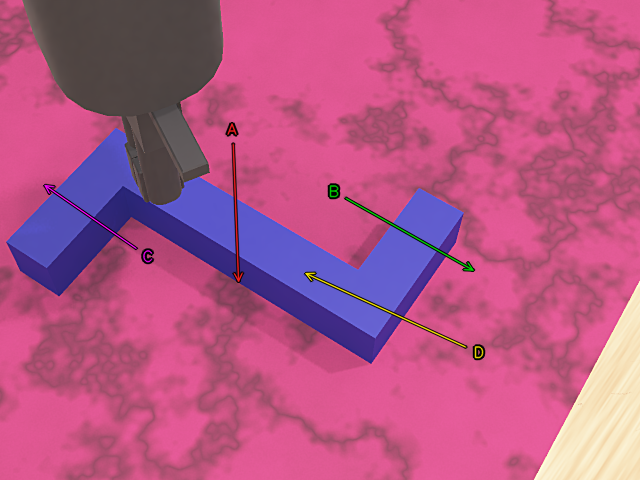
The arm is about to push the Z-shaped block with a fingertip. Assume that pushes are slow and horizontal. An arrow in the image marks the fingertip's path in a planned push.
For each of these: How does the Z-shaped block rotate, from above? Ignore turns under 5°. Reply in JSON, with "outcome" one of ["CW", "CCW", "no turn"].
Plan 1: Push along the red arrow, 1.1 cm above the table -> {"outcome": "CCW"}
